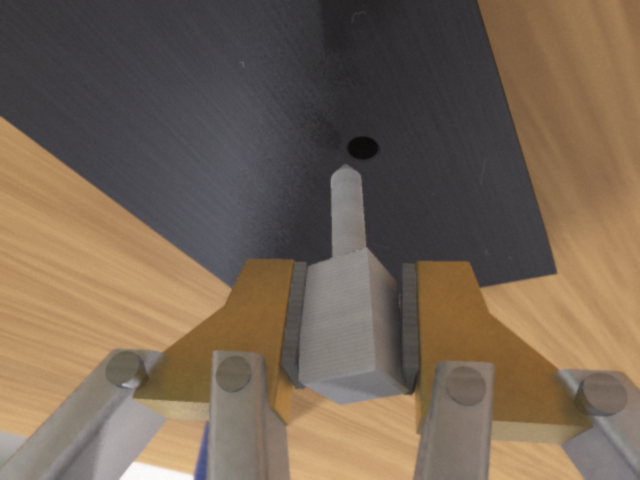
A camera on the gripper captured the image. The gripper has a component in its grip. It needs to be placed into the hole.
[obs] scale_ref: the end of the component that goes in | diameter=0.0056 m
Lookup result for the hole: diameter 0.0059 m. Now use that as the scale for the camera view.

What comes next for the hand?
Swing the component's back end 5° left, pivoting on its tip. Shift the component 3.0 mm right and 1.9 mm towards the camera. Then guide it straight in.
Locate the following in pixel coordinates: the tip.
(345, 166)
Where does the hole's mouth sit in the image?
(362, 149)
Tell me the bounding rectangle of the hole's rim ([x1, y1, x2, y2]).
[347, 137, 378, 161]
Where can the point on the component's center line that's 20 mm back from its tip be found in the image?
(349, 252)
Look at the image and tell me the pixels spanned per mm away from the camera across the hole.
3.9
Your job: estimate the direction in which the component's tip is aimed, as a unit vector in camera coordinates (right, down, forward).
[0.00, -0.80, 0.59]
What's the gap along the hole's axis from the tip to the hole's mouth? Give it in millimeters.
2.8 mm
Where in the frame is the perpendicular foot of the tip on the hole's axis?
(362, 160)
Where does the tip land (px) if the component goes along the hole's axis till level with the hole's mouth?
(346, 156)
